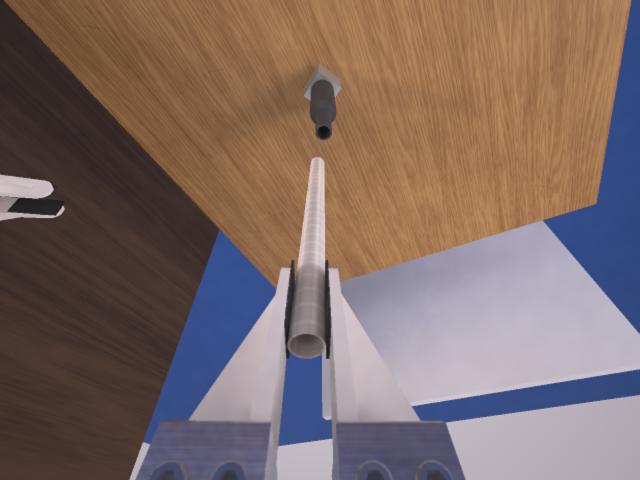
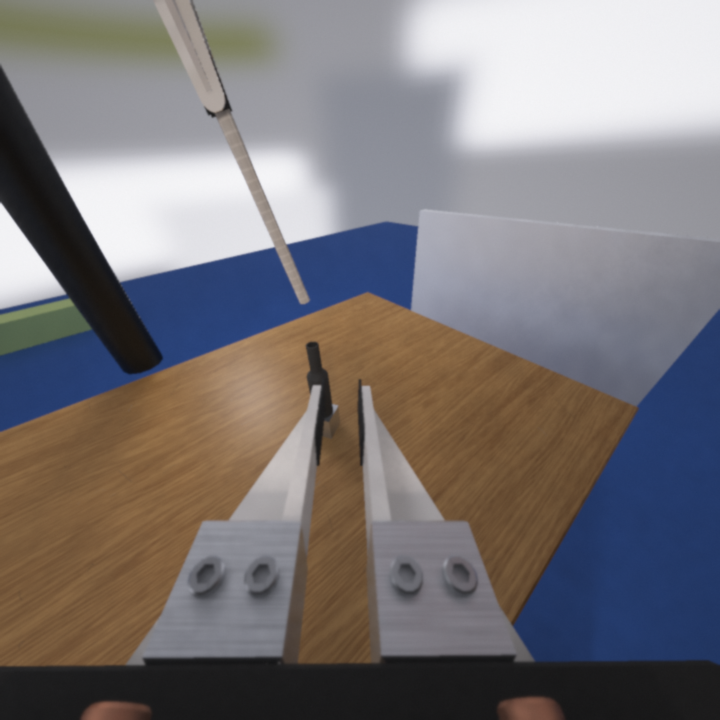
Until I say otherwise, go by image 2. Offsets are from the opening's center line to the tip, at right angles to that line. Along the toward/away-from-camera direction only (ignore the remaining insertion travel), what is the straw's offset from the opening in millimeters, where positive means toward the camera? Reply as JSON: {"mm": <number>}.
{"mm": 5}
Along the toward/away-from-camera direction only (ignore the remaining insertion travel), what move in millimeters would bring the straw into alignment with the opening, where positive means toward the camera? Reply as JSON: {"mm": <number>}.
{"mm": -5}
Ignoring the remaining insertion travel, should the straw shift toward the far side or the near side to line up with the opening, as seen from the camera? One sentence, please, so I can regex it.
It should shift toward the far side.
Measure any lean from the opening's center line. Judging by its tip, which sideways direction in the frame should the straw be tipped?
Left
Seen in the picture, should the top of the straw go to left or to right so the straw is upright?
right
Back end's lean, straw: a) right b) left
b
